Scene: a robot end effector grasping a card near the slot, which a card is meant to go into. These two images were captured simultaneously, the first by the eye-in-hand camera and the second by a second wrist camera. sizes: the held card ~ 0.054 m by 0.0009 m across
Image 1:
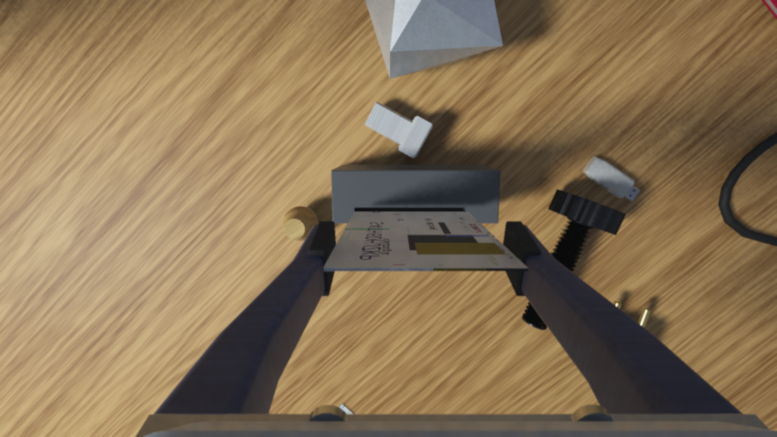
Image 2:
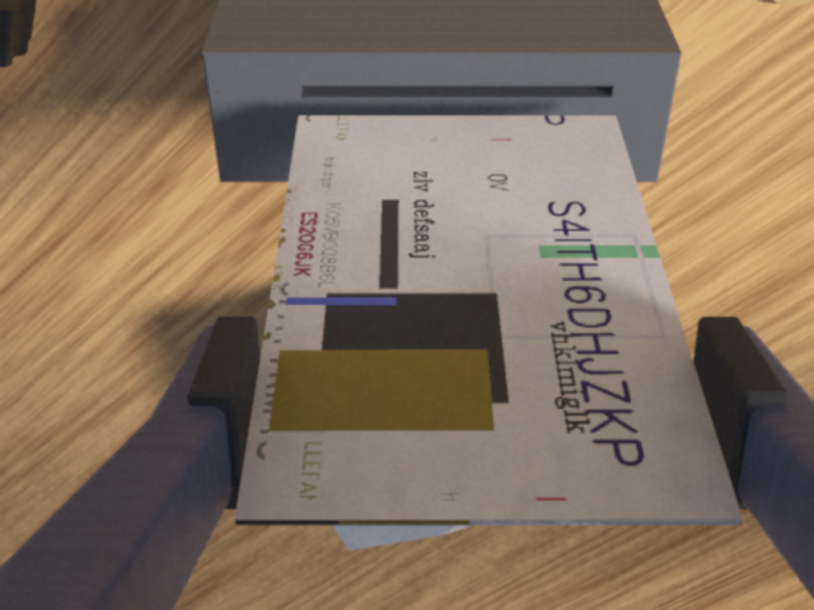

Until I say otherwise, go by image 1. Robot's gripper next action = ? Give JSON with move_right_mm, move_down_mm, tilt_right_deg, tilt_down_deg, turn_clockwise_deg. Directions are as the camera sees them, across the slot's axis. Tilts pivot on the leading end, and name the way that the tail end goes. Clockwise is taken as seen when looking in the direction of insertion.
{"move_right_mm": -0.3, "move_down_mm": 0.2, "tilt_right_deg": 0, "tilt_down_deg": 0, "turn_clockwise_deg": 0}
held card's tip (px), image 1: [411, 212]
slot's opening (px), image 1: [409, 209]
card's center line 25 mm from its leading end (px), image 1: [413, 223]
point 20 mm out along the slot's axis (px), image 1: [411, 217]
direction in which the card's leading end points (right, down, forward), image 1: [0.00, -0.19, 0.98]
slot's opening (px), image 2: [456, 91]
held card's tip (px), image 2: [457, 117]
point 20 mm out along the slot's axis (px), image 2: [461, 151]
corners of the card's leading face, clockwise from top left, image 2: [307, 115], [607, 114], [606, 119], [307, 119]
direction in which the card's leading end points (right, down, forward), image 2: [0.00, -0.64, 0.77]
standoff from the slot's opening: 8.8 mm
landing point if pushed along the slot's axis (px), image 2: [455, 92]
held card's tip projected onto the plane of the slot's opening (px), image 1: [410, 209]
